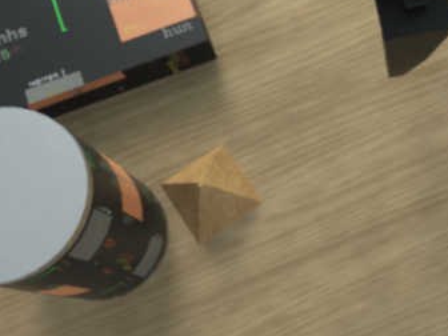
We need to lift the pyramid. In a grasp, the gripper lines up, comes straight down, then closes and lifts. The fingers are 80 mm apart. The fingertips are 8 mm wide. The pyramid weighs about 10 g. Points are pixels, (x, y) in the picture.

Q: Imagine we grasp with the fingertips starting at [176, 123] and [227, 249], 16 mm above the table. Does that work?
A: No.
